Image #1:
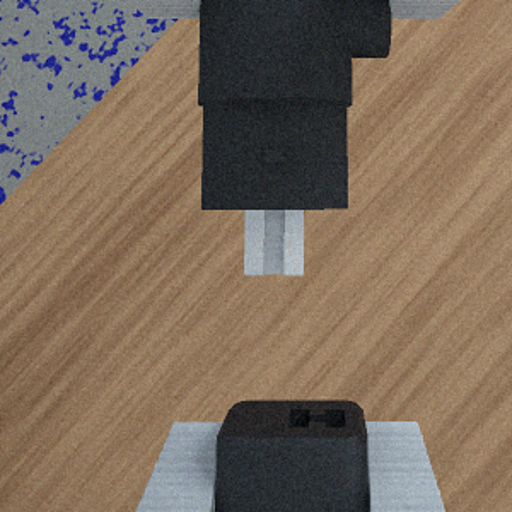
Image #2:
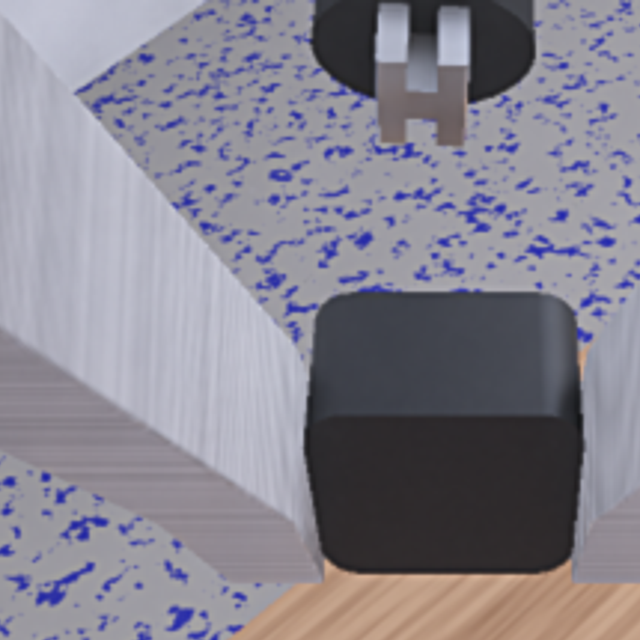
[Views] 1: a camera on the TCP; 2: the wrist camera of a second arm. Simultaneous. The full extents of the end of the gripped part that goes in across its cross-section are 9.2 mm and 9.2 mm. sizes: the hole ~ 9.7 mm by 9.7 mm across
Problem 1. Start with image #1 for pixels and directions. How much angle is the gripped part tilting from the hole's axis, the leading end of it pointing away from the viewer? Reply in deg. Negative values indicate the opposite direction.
-0.9
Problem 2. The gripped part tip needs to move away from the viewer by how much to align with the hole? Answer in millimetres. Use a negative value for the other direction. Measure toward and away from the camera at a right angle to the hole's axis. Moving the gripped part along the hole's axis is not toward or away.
11.1
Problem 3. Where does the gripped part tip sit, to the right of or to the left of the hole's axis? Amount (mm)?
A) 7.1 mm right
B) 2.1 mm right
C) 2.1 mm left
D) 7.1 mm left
D
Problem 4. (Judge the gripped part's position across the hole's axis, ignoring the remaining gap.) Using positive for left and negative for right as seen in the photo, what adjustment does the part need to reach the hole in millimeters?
-7.1 mm
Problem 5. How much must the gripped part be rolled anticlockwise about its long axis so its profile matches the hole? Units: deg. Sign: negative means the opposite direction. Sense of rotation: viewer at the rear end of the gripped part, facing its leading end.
-3.1
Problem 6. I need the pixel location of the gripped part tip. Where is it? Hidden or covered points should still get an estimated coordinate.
(274, 272)
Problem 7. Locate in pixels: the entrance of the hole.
(316, 418)
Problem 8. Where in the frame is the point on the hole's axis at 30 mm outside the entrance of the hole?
(316, 240)
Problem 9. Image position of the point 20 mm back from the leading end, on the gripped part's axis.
(275, 148)
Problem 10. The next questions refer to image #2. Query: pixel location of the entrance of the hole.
(487, 372)
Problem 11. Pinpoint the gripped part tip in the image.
(421, 105)
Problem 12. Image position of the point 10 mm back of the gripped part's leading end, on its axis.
(423, 49)
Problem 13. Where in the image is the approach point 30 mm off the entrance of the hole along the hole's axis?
(486, 177)
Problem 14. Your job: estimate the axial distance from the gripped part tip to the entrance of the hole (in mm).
25.7 mm
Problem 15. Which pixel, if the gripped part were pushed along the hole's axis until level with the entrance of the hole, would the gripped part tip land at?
(415, 278)
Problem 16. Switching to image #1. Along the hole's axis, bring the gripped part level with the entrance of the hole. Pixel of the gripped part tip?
(273, 441)
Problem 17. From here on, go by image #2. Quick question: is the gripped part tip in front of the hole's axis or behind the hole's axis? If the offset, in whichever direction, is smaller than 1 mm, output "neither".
in front
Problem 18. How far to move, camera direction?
11.2 mm away from the camera.
